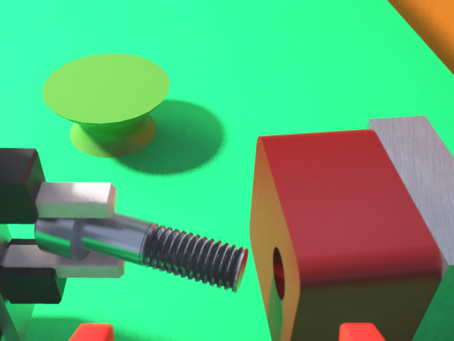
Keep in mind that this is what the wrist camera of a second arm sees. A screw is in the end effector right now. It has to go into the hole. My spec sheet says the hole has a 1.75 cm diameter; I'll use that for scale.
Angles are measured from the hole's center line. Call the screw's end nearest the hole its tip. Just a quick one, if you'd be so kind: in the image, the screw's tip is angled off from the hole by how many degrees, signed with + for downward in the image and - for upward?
+21°

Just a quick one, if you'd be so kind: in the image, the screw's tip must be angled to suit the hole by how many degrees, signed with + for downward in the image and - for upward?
-21°

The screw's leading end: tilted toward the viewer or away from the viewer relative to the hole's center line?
Toward

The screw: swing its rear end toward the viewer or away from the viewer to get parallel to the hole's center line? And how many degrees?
Toward, 14°

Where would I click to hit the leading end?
x=242, y=270

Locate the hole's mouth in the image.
x=278, y=273

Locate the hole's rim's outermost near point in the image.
x=284, y=272

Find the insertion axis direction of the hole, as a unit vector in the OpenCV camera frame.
[0.99, -0.07, 0.12]

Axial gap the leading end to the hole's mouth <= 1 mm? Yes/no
No

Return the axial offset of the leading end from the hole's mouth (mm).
11.8 mm

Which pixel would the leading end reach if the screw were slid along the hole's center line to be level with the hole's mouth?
x=277, y=267

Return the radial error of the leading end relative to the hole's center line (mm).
2.5 mm
